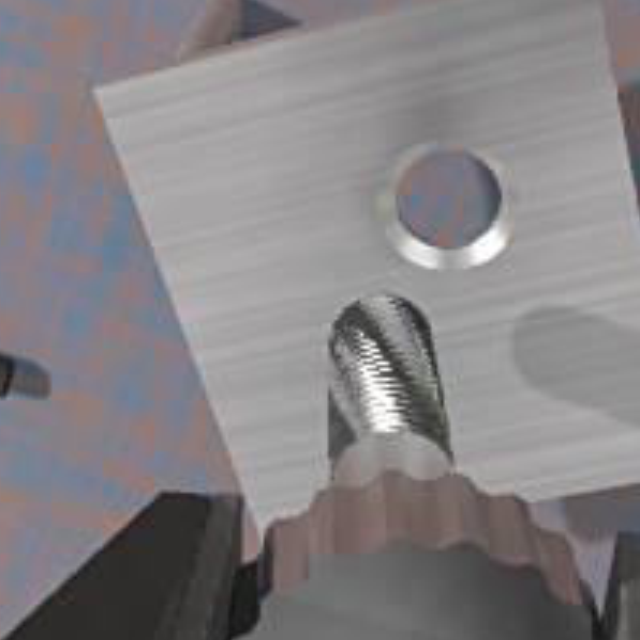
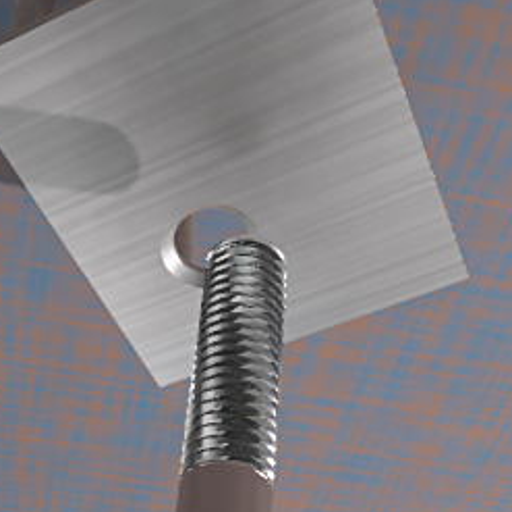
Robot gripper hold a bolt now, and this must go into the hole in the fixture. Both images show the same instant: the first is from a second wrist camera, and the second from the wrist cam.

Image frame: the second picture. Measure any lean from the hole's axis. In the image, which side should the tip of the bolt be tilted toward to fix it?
Left

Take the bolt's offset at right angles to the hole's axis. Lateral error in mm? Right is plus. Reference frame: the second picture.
4.4 mm

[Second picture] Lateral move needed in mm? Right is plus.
-4.4 mm

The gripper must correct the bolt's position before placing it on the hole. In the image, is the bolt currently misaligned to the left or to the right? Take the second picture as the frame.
To the right

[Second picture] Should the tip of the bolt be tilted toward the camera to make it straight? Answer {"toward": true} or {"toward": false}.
{"toward": false}

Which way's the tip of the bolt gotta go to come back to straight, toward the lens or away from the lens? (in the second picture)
Away

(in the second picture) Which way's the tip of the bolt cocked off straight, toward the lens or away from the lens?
Toward

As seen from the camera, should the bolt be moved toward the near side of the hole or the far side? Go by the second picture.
far

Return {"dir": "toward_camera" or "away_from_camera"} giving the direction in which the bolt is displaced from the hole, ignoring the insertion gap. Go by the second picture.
{"dir": "toward_camera"}

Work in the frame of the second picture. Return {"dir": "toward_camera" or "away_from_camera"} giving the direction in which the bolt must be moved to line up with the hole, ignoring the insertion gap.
{"dir": "away_from_camera"}
